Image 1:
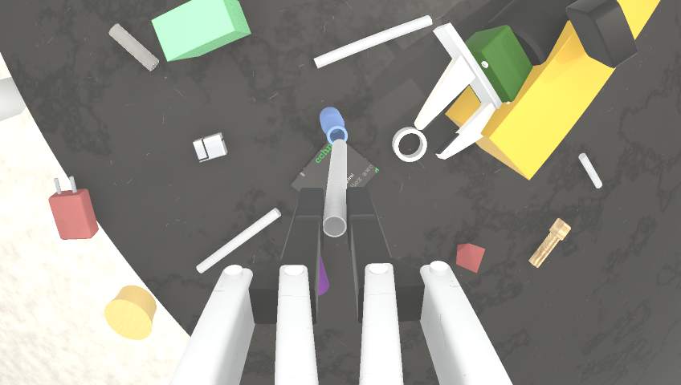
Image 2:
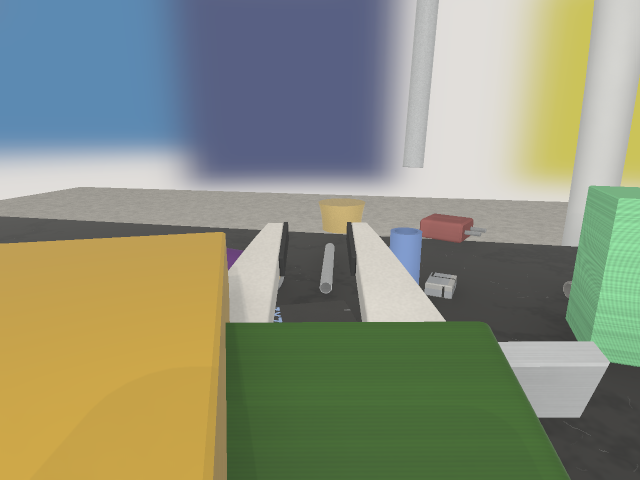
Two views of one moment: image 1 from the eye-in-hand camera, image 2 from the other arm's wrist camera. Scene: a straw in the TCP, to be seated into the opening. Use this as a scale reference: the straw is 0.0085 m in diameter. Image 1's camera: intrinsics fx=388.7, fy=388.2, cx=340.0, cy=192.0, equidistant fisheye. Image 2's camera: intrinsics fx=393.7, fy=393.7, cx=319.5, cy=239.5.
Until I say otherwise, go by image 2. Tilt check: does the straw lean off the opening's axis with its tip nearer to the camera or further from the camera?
nearer
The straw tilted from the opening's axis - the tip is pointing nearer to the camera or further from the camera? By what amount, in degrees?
7 degrees nearer
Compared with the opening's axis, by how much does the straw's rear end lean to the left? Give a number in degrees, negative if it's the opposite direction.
-2
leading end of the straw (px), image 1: (339, 146)
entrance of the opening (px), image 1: (337, 136)
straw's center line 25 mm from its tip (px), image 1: (338, 159)
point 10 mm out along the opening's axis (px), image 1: (338, 139)
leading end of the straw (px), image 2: (412, 167)
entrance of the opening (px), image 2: (406, 231)
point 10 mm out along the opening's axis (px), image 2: (407, 208)
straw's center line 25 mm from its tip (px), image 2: (418, 104)
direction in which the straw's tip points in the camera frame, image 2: [-0.05, 0.99, 0.16]
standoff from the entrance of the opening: 0.027 m
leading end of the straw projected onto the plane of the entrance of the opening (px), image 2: (409, 230)
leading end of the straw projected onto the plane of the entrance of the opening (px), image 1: (335, 135)
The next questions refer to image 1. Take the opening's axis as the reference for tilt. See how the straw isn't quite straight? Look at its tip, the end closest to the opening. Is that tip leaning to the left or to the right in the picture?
Right
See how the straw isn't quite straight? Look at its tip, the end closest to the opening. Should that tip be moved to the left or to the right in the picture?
Left
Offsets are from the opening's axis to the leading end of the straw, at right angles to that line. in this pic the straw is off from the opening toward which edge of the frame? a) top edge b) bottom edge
a
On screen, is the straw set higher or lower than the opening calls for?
higher
